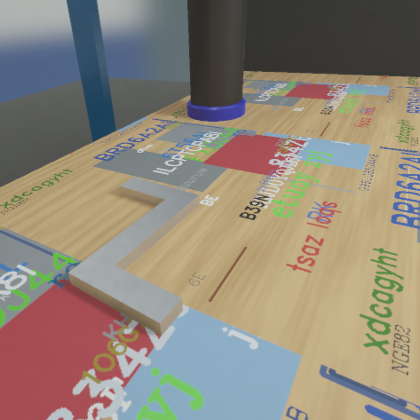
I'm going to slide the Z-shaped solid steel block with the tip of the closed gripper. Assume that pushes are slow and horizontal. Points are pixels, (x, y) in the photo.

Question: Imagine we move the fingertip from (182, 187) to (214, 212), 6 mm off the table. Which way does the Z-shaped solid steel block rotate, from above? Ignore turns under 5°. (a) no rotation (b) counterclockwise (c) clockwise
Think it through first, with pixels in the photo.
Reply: In the photo, it goes mostly right.
The center of mass is at (143, 233).
The push's line passes above the center of mass.
Pushing right, above the center of mass, turns it clockwise.
Answer: c
